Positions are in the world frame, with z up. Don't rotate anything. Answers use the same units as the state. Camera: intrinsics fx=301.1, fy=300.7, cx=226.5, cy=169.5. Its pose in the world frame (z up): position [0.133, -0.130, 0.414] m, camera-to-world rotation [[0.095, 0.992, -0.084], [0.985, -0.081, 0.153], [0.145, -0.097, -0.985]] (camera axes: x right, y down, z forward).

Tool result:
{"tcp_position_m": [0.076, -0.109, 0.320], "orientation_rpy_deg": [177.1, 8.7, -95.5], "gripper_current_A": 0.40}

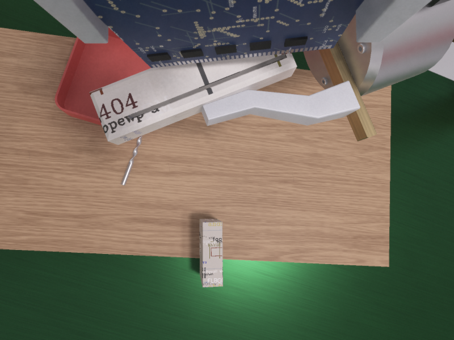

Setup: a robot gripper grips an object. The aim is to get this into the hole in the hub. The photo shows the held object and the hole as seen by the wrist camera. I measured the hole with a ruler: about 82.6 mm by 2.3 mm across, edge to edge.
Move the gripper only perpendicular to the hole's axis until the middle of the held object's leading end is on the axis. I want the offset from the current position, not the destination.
[0.008, -0.016, -0.003]
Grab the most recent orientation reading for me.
[177.1, 8.7, -95.5]
